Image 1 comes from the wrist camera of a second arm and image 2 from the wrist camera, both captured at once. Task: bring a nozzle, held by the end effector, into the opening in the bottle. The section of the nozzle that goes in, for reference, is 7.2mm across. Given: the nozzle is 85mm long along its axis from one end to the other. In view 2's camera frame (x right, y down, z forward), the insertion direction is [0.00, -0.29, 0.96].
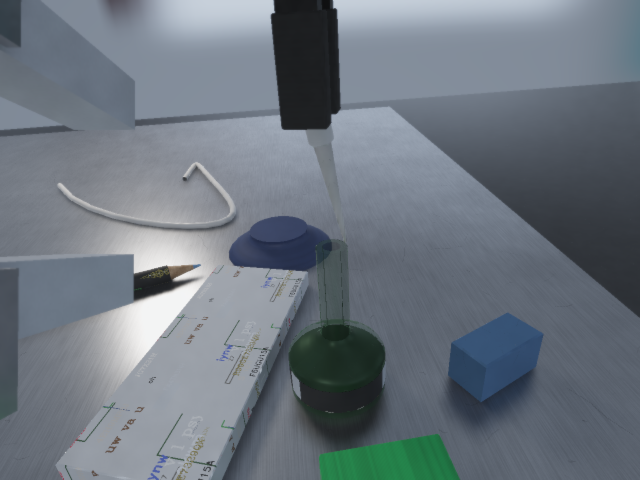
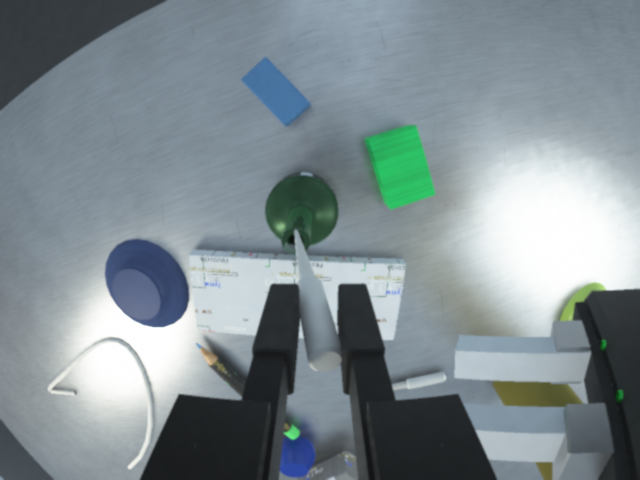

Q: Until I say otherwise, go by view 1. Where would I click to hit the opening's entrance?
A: [331, 246]
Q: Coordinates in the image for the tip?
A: [345, 241]
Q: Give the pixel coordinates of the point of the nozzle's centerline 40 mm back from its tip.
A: [326, 160]
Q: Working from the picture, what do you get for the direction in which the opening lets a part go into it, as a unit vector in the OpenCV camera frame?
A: [0.05, 0.88, 0.47]
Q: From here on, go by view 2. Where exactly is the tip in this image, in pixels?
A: [295, 230]
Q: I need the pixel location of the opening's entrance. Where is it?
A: [295, 241]
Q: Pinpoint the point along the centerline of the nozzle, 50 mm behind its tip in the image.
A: [309, 289]
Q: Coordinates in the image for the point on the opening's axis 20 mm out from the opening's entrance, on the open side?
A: [292, 256]
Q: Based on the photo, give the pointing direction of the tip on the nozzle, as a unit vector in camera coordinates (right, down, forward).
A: [-0.16, -0.42, 0.89]
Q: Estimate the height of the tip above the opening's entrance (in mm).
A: 3 mm
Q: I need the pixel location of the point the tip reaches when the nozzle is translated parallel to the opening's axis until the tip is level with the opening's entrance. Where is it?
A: [296, 228]
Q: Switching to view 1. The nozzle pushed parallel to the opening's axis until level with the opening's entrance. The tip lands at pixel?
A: [345, 247]
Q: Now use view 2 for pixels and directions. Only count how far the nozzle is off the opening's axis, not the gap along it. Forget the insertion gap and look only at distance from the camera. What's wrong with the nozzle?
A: Too close to the camera.
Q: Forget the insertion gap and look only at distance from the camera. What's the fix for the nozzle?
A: Move it away from the camera.
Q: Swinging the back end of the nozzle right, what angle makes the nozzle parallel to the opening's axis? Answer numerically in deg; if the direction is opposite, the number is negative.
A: -11
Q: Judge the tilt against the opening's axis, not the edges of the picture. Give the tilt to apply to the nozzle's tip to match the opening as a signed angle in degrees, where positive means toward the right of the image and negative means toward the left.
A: +11°
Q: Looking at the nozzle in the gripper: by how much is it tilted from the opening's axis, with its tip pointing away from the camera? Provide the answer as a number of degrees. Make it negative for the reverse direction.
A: -6
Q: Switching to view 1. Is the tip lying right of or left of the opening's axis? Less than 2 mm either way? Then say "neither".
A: Right
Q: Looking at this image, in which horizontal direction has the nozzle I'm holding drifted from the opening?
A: To the right.
